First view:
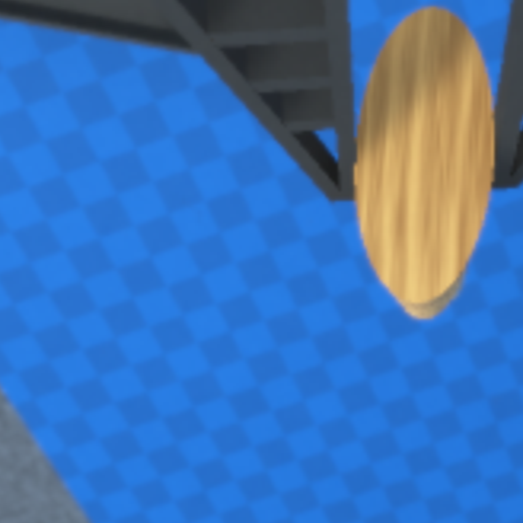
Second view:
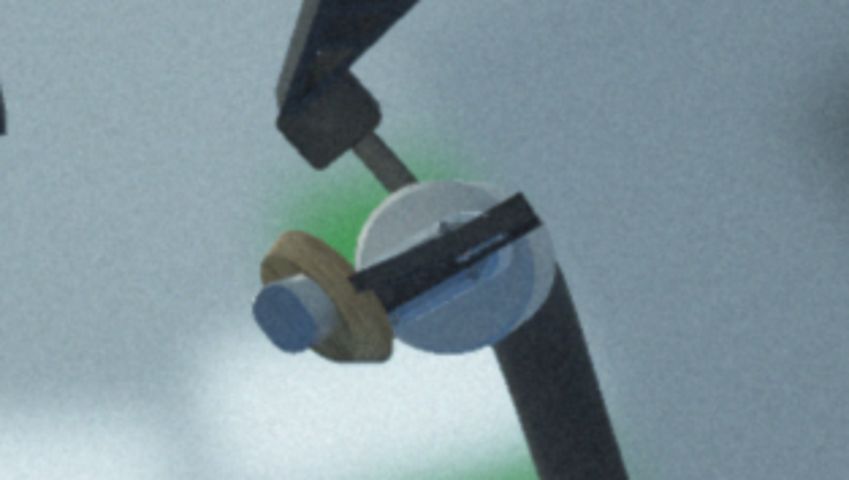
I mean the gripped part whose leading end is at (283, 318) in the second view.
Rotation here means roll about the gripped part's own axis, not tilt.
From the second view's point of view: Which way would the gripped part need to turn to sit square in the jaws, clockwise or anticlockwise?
Clockwise

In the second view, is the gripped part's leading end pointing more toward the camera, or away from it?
Toward

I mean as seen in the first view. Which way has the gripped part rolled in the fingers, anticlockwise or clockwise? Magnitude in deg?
Clockwise, 9°

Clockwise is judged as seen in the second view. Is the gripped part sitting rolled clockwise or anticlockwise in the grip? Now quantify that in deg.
Anticlockwise, 9°

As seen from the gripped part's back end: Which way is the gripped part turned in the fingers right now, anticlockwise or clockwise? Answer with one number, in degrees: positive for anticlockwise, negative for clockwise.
-9
